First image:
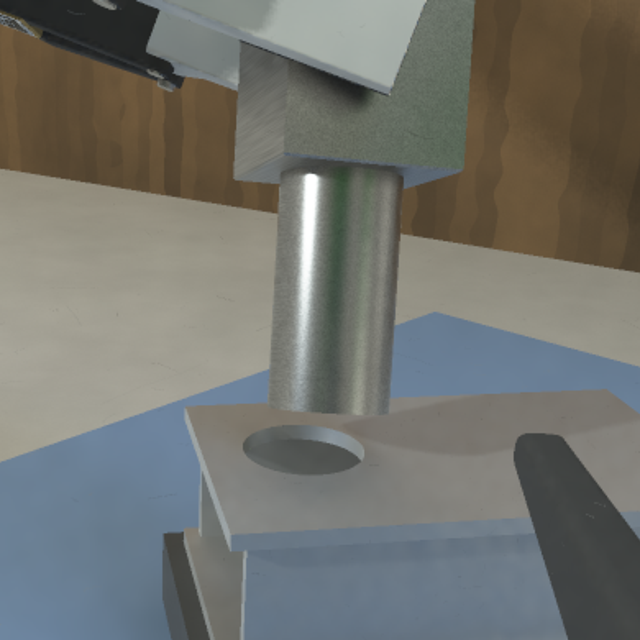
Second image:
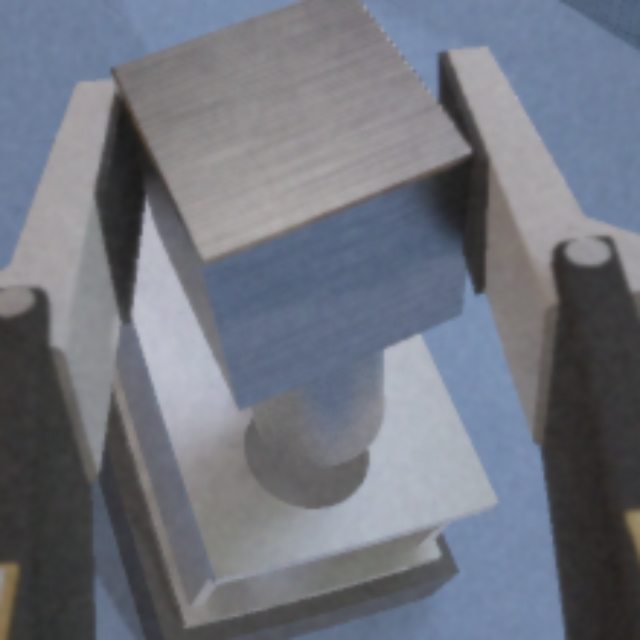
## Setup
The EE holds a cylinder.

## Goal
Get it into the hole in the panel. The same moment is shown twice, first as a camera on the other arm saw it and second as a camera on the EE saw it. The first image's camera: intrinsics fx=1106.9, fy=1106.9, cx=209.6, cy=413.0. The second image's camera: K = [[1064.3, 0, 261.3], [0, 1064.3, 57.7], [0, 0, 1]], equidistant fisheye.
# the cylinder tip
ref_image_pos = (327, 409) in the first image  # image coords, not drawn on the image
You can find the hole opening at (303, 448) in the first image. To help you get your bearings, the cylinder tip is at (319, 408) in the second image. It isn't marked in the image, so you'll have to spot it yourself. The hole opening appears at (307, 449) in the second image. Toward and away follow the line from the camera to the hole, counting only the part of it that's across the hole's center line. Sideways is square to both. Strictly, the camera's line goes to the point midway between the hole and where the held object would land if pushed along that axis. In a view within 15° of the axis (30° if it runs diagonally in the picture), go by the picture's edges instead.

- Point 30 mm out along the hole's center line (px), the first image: (311, 314)
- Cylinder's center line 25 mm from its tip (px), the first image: (334, 290)
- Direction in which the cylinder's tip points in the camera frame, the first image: [-0.05, 1.00, 0.06]
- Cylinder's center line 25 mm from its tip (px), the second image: (311, 346)
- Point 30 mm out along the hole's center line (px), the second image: (352, 379)
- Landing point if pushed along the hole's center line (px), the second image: (306, 429)
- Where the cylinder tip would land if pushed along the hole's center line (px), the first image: (325, 450)

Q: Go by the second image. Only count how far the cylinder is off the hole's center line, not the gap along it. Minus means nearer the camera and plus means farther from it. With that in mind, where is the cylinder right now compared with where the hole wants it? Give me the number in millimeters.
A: +4.0 mm

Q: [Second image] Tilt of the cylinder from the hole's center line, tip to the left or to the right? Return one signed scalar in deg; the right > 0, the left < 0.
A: 16

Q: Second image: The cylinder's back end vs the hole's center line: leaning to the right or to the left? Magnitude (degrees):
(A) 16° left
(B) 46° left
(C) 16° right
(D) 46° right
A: A

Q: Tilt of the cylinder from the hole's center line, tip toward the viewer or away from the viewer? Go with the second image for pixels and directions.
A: Away

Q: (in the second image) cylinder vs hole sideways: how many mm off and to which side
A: 2.3 mm, left

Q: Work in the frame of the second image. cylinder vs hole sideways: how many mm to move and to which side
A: 2.3 mm, right

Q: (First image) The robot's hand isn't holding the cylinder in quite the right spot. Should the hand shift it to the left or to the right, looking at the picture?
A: It should shift it to the left.

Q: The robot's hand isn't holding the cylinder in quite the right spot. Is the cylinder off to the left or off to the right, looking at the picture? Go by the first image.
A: It's off to the right.
